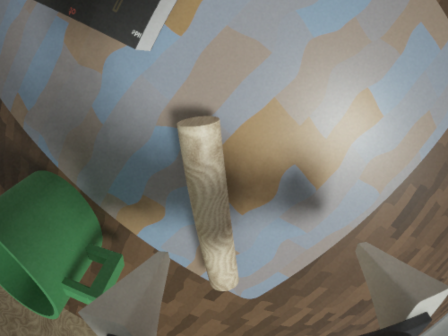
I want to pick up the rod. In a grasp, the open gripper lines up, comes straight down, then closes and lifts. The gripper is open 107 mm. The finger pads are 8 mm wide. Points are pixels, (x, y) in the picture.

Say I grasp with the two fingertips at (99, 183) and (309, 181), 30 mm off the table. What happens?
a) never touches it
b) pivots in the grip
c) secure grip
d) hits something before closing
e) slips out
a
